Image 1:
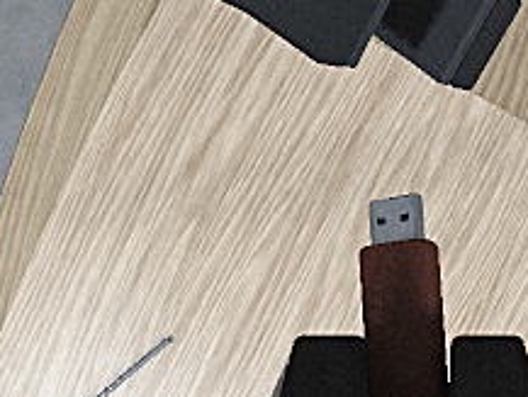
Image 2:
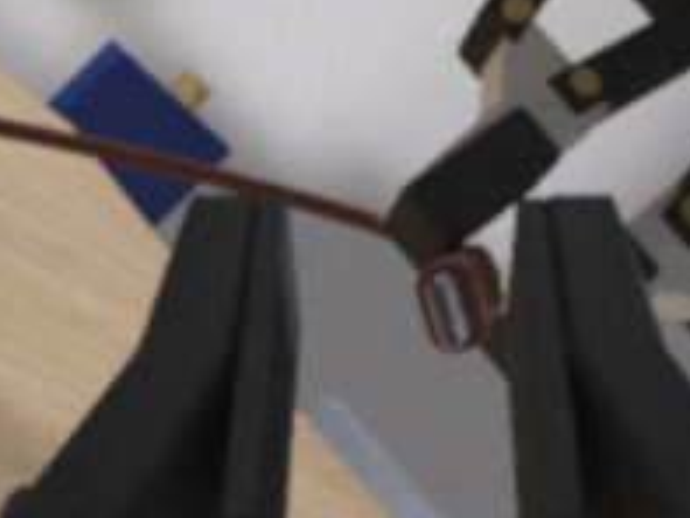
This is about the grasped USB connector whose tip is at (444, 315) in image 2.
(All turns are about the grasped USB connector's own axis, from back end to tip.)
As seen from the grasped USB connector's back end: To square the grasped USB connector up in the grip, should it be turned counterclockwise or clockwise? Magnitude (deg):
Clockwise, 23.7 degrees

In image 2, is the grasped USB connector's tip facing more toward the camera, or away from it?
Toward

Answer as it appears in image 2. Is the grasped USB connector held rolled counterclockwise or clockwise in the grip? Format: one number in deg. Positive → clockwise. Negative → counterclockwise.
23.7

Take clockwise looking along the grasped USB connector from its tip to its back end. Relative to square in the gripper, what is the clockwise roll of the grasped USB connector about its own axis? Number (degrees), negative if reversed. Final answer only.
23.7

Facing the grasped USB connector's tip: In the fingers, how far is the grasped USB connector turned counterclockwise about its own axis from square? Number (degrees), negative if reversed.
-23.7
